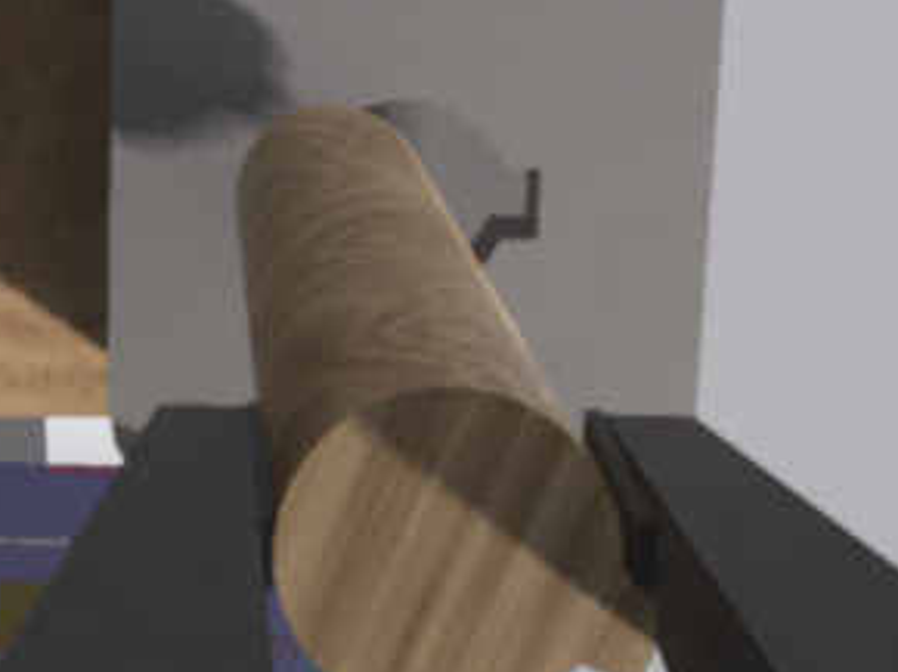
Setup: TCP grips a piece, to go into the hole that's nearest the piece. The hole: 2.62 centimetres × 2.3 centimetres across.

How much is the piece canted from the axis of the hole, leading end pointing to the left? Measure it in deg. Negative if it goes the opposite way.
2
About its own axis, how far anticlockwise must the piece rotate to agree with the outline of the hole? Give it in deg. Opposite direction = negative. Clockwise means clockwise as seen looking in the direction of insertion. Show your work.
Across its leading end, its midline runs from (229, 153) to (431, 244)
Matched to the hole, that would run from (219, 196) to (441, 201)
So it's rolled about 23° clockwise
Answer: 23
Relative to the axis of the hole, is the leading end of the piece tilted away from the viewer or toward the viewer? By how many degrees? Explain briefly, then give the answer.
Leading end at (330, 199)
50 mm back along its center line: (380, 352)
If it were straight, that would be at (379, 417)
The difference has a component of 60.4 px toward the viewer
At about 12.01 px/mm, that's 60.4 / 12.01 = 5.0 mm
Its back end leans asin(5.0 / 50) = 6° that way, so its leading end points away from the viewer
Answer: away, 6 deg
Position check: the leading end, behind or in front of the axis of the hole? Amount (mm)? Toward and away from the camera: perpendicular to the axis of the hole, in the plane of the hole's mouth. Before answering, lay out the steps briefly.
Leading end at (330, 199), hole at (403, 201)
Gap along the axis ≈ 5.5 mm
Pushed straight in, it lands at (326, 182)
Its miss has a component of 39.3 px toward the viewer
Scale that way ≈ 8.8 px/mm
Offset = 39.3 / 8.8 = 4.5 mm
Answer: in front, 4.5 mm
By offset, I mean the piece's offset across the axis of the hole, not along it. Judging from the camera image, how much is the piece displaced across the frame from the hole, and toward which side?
7.4 mm toward the left
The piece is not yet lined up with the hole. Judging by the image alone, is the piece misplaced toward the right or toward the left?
Toward the left
